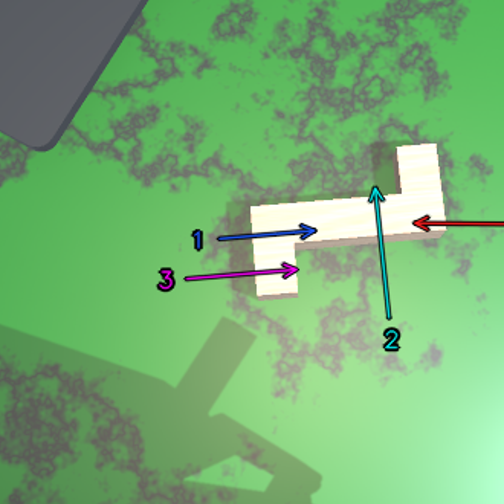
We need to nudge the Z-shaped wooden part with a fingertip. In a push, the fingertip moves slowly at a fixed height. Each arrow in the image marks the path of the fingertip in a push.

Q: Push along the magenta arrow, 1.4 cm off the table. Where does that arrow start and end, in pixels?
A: From [186, 278] to [296, 269]

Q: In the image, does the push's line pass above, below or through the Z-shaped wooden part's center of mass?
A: Below it

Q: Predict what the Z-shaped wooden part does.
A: It slides, and turns counterclockwise by about 10° (seen from above).
